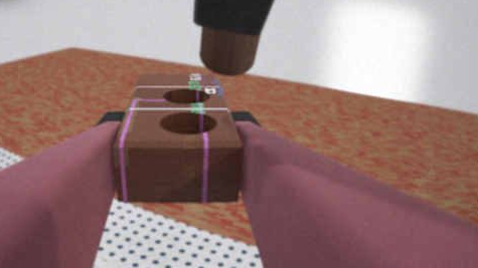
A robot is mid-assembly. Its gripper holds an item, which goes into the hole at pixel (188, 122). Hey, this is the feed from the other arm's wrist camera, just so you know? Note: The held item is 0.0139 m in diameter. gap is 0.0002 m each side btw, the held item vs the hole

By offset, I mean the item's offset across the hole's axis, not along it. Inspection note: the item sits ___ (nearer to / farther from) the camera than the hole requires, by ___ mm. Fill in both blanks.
Farther from, 6 mm
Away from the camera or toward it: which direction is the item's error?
Away from the camera.
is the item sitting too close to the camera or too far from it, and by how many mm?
too far from the camera, 6 mm
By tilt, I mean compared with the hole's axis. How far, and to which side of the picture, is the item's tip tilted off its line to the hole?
4° to the left
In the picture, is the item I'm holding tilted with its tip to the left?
Yes
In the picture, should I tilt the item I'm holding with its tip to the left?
No
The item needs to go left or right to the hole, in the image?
Left
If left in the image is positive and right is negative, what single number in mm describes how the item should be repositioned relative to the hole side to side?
+9 mm
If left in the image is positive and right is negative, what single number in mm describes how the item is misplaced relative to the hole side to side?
-9 mm
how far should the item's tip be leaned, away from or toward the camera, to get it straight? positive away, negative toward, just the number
-31°
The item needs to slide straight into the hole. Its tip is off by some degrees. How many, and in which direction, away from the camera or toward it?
31 degrees, away from the camera.
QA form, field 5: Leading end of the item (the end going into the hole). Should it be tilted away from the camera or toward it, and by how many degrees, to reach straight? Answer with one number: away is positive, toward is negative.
-31°
